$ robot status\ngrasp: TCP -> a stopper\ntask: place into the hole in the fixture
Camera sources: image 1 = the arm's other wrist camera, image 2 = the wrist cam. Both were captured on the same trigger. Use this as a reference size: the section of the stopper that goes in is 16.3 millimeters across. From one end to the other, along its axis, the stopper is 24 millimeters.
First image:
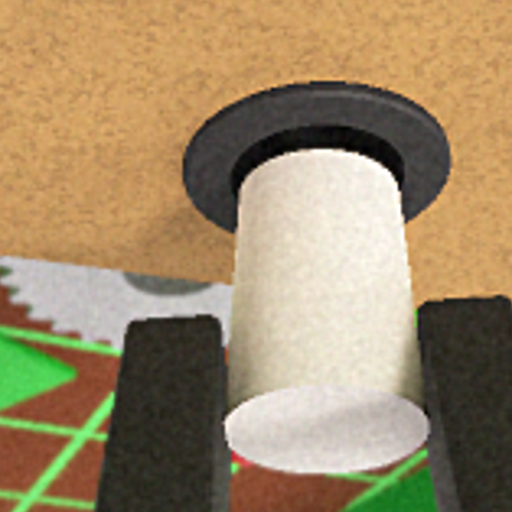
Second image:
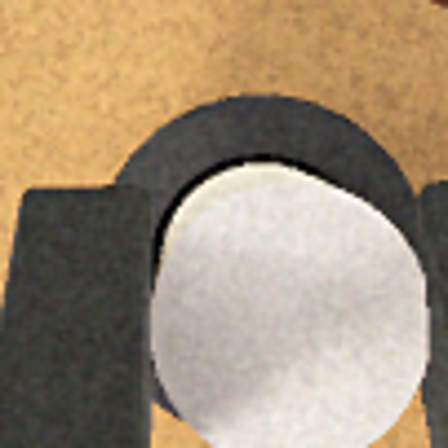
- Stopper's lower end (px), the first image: (319, 197)
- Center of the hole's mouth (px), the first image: (317, 178)
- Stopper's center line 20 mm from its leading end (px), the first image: (324, 388)
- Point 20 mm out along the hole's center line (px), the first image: (332, 366)
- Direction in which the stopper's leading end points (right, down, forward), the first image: [-0.01, -0.75, 0.66]
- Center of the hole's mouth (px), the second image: (261, 266)
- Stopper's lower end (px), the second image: (262, 266)
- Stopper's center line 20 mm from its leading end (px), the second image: (285, 312)
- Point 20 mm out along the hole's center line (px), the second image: (271, 309)
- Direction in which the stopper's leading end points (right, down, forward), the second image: [-0.06, 0.11, 0.99]
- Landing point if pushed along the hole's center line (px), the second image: (261, 263)
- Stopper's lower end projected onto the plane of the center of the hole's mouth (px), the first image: (317, 179)
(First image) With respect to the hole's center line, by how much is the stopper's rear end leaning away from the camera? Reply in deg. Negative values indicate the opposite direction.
0
